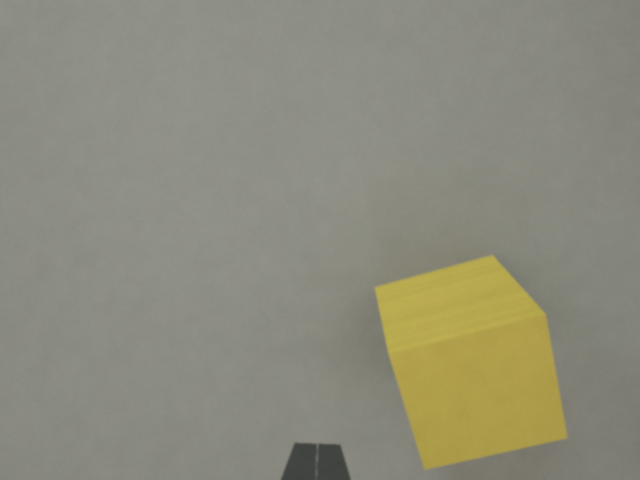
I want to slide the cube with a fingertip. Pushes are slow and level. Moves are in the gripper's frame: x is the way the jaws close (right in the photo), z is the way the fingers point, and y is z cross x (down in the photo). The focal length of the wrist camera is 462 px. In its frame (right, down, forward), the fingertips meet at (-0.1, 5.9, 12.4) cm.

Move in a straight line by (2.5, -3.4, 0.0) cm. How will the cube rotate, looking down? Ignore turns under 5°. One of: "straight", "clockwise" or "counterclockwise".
clockwise

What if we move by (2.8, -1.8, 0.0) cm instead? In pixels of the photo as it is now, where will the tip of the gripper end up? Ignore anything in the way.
(427, 409)

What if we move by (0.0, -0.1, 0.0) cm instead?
(317, 458)
